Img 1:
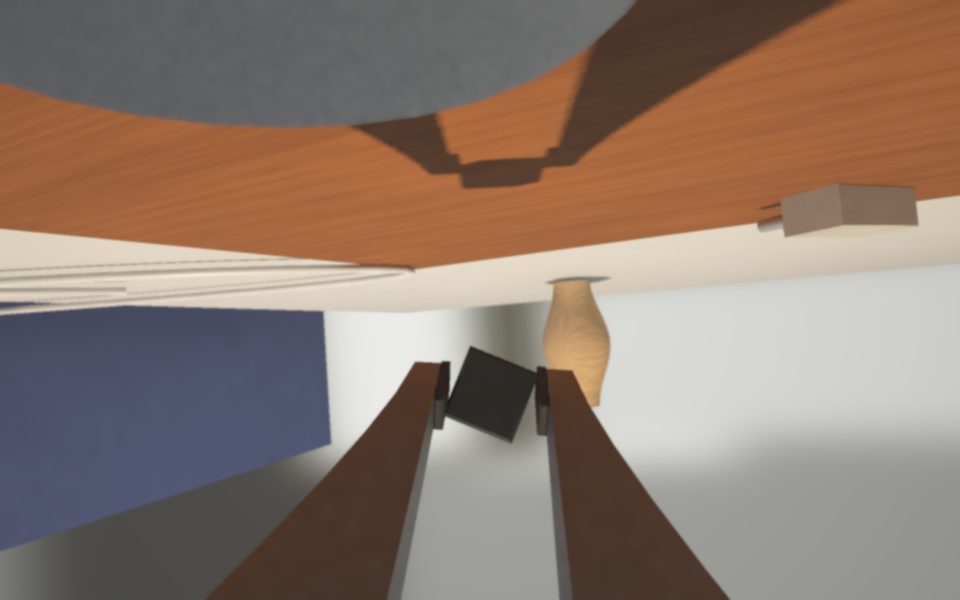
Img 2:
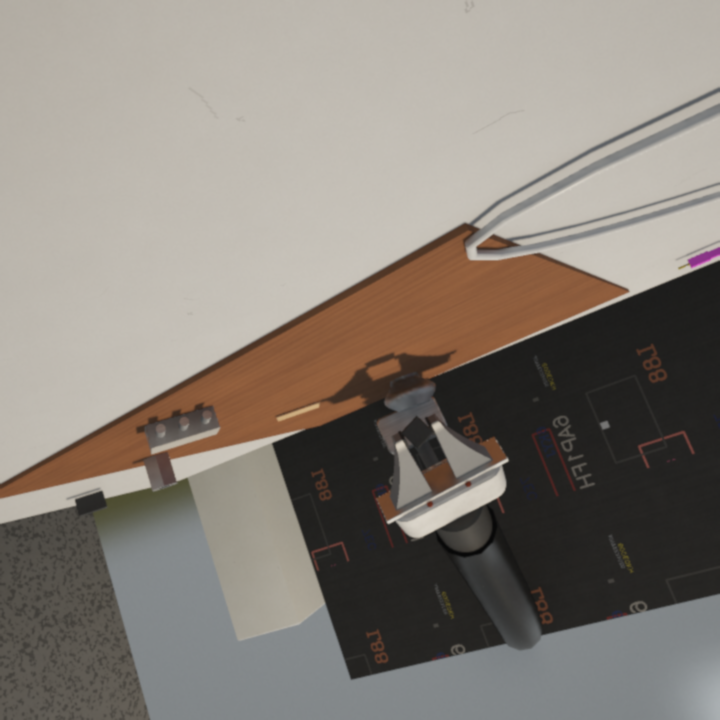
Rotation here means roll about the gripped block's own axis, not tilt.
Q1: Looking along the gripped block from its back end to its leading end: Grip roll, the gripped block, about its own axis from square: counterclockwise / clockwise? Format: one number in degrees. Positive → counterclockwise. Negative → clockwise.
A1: -19

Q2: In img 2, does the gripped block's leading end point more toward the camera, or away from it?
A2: Toward

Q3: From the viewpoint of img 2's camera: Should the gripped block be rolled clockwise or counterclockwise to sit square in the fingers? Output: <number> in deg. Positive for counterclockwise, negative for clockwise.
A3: -19

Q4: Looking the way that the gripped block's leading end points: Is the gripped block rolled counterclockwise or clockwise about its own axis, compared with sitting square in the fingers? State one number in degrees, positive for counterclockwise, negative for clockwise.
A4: -19
